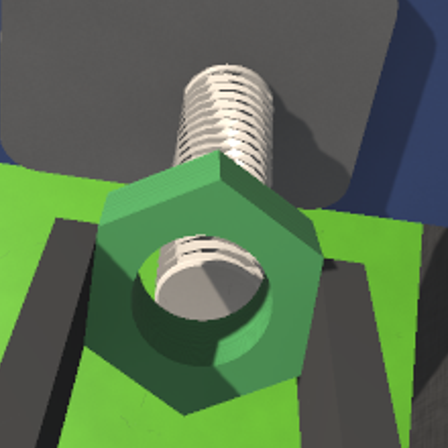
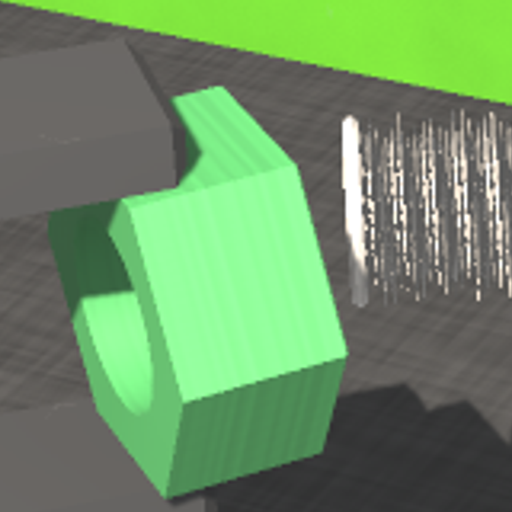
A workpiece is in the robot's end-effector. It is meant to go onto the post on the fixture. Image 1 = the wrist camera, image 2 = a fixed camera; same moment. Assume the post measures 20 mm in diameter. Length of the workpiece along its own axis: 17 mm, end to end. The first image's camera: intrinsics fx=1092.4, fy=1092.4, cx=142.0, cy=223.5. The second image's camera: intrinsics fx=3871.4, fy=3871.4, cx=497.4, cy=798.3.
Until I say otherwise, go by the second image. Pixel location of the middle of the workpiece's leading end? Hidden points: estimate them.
(274, 269)
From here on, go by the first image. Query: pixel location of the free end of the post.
(209, 303)
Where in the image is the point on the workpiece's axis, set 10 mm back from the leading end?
(201, 284)
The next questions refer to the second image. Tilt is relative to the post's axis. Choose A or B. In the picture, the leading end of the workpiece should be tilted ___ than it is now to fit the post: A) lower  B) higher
A
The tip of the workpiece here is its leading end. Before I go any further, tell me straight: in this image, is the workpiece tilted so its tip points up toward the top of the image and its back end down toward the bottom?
Yes
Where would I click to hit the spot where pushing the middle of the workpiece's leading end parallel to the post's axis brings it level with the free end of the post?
(347, 266)
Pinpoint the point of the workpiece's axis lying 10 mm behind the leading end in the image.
(179, 296)
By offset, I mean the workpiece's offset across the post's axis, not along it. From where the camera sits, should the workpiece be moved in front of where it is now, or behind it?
behind
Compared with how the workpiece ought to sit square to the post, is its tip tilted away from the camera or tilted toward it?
Away from the camera
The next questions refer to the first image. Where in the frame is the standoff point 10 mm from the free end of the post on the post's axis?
(205, 345)
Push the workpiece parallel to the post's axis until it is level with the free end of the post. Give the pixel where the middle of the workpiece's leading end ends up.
(204, 231)
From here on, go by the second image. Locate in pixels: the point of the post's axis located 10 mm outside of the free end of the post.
(249, 217)
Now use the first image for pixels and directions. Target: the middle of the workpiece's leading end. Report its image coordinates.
(201, 261)
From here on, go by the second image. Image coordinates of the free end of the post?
(347, 212)
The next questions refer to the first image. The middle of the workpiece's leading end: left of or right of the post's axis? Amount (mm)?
2.0 mm left
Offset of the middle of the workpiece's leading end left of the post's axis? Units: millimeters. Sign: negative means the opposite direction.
2.0
